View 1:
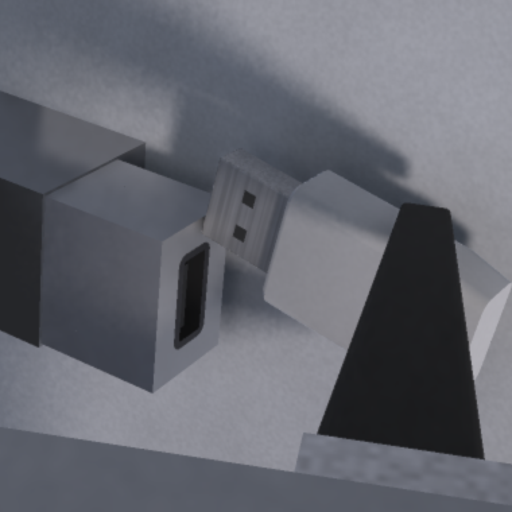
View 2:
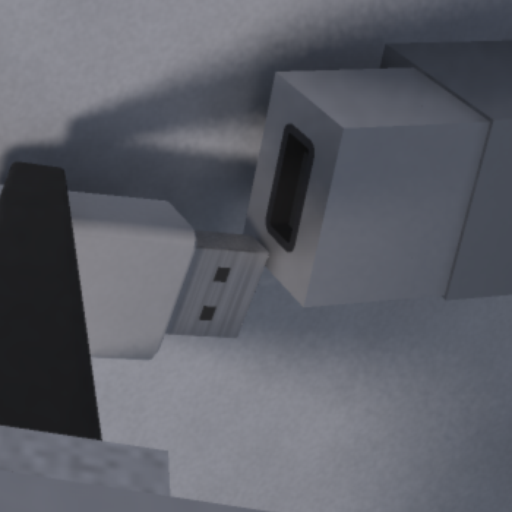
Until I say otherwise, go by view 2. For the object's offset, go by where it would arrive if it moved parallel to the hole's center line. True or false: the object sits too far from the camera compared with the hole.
True

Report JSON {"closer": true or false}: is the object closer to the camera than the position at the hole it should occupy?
{"closer": false}

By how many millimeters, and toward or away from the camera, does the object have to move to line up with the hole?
10.4 mm toward the camera.

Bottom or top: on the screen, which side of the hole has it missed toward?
bottom

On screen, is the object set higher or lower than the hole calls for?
lower

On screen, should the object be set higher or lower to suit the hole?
higher

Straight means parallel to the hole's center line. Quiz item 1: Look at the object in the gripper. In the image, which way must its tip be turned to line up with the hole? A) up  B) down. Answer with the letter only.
A

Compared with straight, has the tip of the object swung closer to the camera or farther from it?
farther

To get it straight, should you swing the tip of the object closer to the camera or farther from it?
closer
